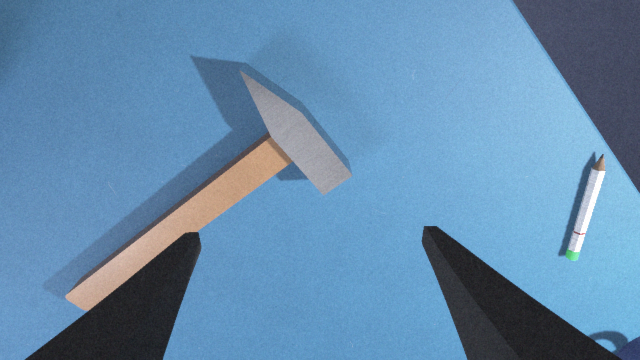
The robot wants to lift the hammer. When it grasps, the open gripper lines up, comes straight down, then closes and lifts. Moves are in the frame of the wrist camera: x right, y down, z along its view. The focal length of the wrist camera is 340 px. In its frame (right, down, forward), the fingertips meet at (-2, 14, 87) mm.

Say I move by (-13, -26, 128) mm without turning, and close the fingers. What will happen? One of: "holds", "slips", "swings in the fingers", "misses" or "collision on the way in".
collision on the way in
